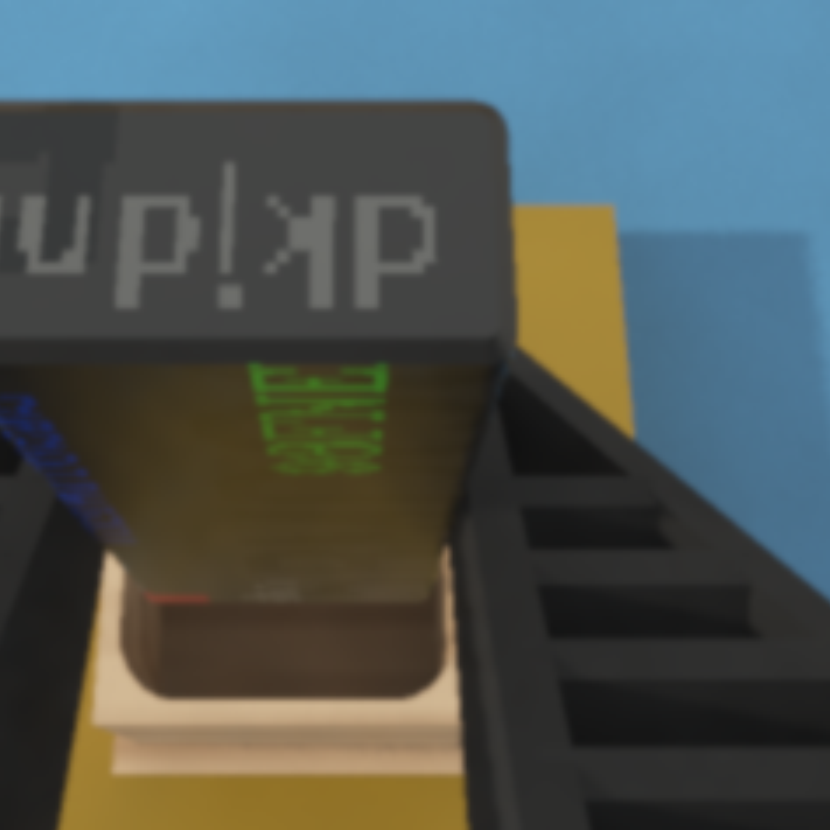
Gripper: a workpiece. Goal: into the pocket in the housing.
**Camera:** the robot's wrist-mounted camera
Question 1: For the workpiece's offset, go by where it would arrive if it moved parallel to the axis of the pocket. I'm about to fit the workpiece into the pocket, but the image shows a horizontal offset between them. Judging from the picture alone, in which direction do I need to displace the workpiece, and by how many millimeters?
Left, 0.9 mm.
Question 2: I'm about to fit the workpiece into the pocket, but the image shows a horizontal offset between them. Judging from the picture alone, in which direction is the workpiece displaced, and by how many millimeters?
Right, 0.9 mm.
